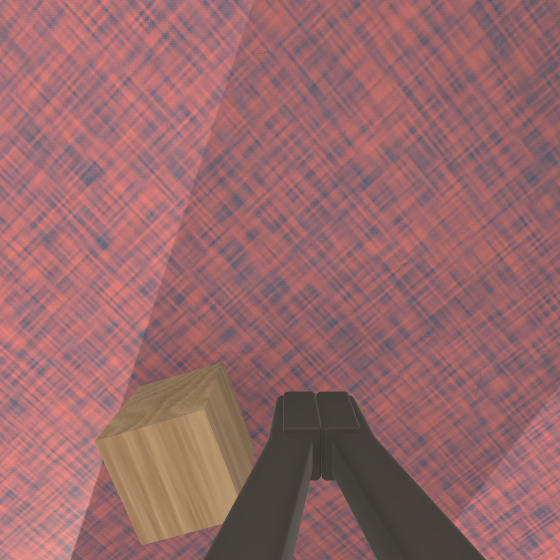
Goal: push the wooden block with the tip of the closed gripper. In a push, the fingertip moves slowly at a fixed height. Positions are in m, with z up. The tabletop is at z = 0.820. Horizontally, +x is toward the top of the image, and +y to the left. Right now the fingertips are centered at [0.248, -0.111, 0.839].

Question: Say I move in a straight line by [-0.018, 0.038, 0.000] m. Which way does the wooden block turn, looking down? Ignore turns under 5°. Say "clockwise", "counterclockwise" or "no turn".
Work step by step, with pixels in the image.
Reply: The push goes from [315, 414] to [194, 465].
In the image, it goes mostly left.
The center of mass is at [186, 444]. Projected to the push's height, it's at [183, 451].
The push's line passes below the center of mass.
Pushing left, below the center of mass, turns it clockwise.
Answer: clockwise
